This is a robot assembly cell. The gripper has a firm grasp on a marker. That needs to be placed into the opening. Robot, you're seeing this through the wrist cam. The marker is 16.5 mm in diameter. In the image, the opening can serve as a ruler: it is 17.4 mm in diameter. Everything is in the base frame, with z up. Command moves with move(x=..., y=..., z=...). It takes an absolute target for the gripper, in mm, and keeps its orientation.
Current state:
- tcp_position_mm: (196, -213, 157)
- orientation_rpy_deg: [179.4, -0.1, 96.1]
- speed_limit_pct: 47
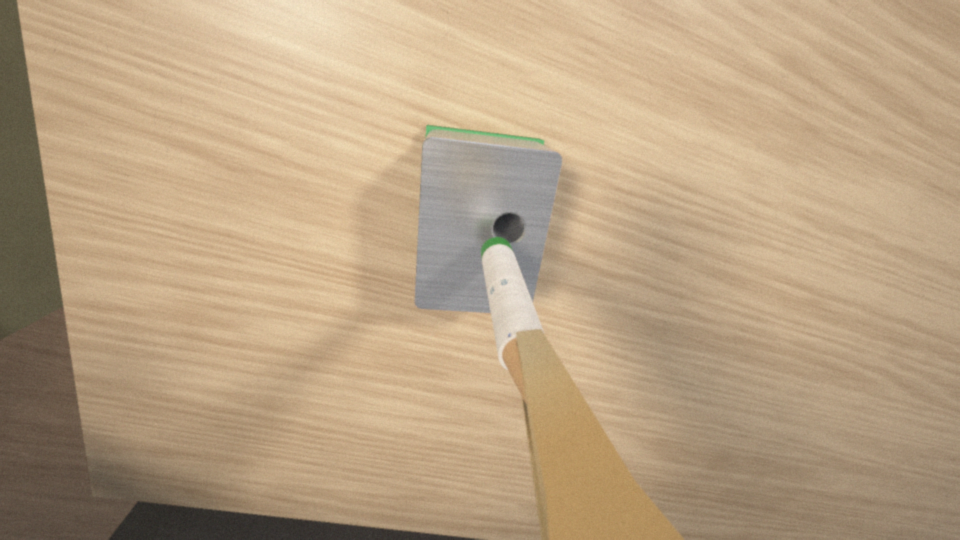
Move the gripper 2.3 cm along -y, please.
move(x=196, y=-236, z=157)
